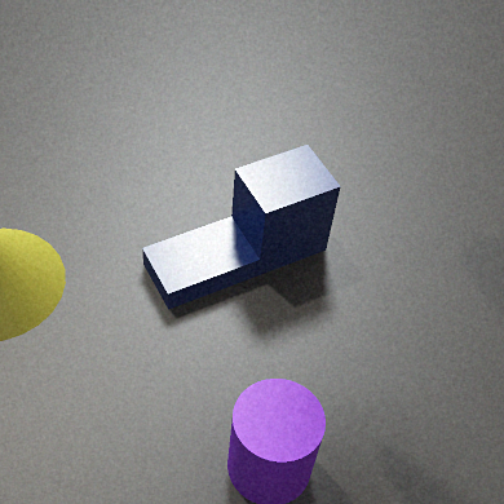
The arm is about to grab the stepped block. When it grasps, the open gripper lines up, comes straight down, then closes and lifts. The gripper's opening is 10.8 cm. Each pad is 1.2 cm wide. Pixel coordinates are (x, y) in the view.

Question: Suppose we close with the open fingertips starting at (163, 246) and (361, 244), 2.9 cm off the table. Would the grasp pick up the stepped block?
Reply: No
